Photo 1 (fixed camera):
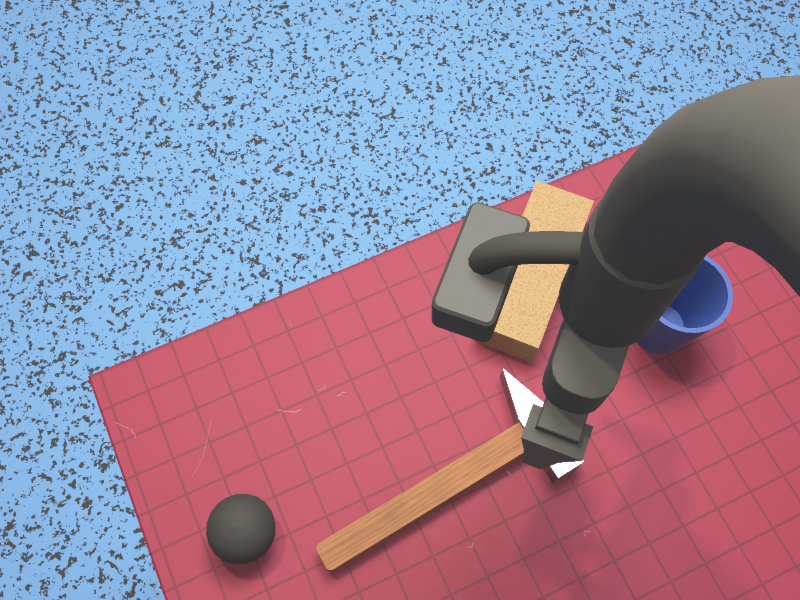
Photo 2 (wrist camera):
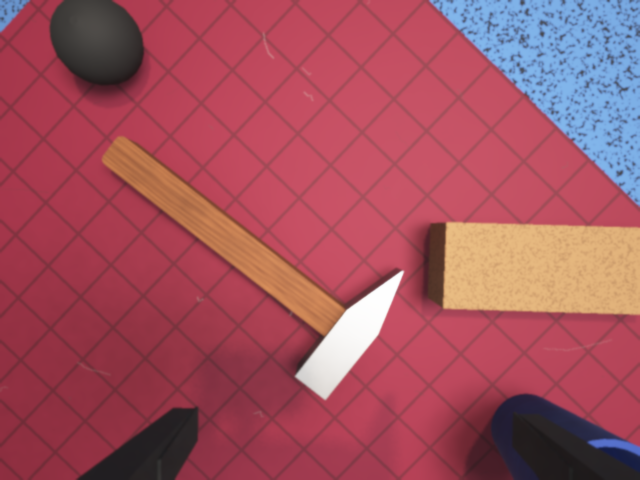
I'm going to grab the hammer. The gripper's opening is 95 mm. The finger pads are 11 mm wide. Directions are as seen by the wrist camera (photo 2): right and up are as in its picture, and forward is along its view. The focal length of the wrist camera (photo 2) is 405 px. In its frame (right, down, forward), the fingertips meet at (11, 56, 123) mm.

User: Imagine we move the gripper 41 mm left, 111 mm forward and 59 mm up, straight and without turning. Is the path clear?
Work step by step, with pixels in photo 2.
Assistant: Path of the gripper's tip: (354, 426) to (267, 235)
Height above the table: 141 mm to 28 mm
Nothing is in the way.
Answer: Yes
